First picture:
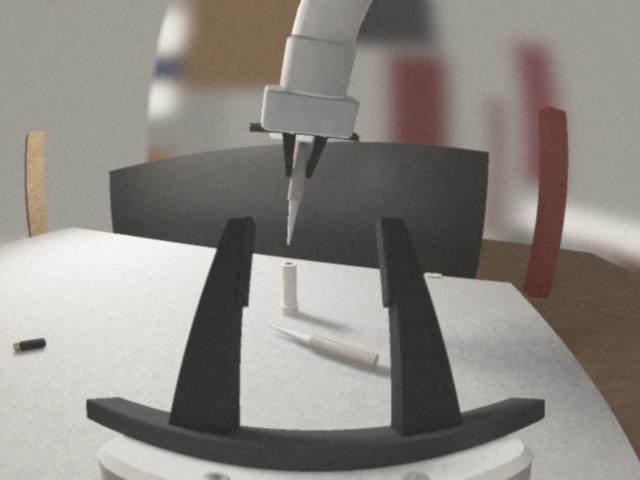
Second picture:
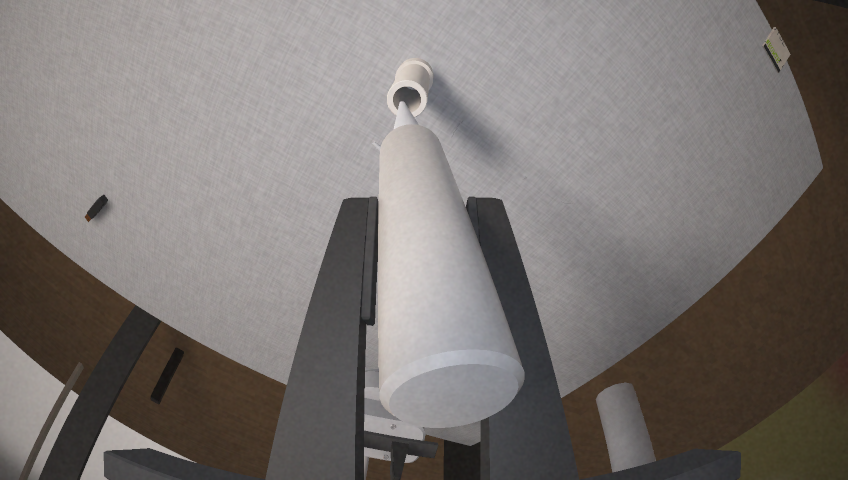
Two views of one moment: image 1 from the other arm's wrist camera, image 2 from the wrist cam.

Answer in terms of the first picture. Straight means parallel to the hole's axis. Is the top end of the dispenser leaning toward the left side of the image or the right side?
Right side
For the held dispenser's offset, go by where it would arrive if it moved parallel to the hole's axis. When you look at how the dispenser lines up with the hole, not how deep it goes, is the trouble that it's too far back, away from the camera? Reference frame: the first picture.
Yes
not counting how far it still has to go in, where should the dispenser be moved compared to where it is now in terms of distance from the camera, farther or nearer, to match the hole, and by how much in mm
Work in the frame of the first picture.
nearer, 3.7 mm
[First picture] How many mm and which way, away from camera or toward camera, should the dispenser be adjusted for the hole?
3.7 mm toward the camera.
